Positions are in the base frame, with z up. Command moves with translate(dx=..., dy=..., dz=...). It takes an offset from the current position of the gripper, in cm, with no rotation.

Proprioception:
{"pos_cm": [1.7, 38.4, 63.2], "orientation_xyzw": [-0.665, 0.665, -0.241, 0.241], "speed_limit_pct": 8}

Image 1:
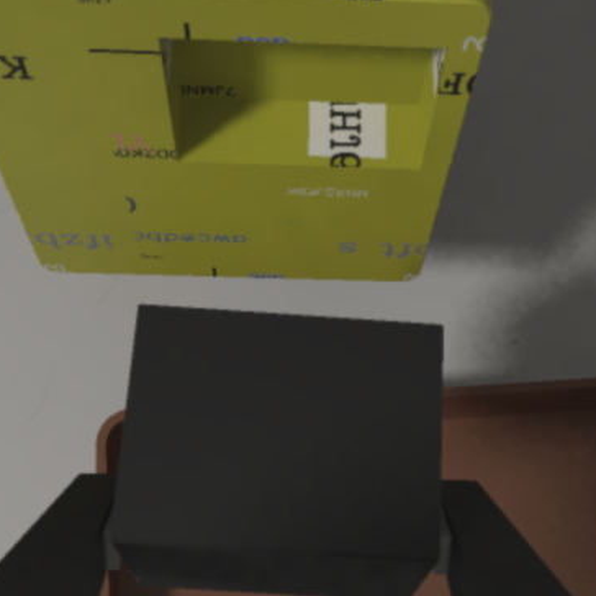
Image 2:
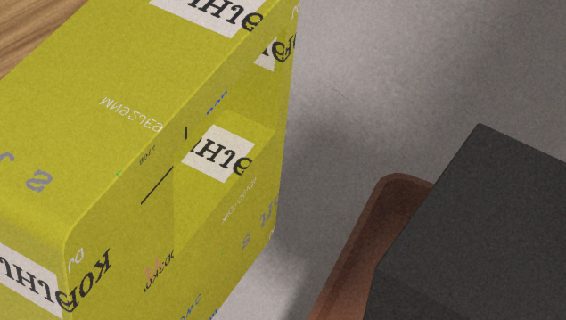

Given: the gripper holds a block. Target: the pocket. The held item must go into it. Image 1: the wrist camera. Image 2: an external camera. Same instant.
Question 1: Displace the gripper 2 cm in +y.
translate(dx=0.0, dy=2.0, dz=0.0)
